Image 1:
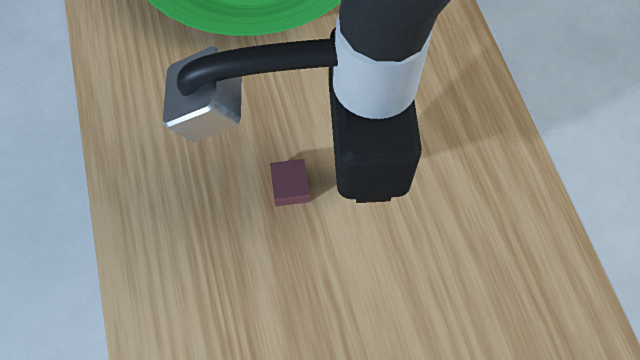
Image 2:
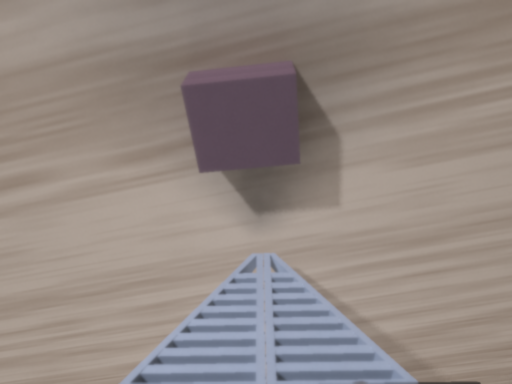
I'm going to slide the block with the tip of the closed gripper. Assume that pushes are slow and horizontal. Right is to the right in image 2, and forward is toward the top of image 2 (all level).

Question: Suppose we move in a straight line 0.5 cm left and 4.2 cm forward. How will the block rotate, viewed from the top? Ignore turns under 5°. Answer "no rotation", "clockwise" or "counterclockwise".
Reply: no rotation

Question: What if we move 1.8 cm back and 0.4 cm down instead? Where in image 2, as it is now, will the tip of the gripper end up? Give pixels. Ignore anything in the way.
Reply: (262, 287)

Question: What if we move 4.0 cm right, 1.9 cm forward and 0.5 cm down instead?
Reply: (391, 202)

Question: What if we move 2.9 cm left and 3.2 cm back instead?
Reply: (185, 322)

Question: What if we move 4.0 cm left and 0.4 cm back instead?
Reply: (143, 267)
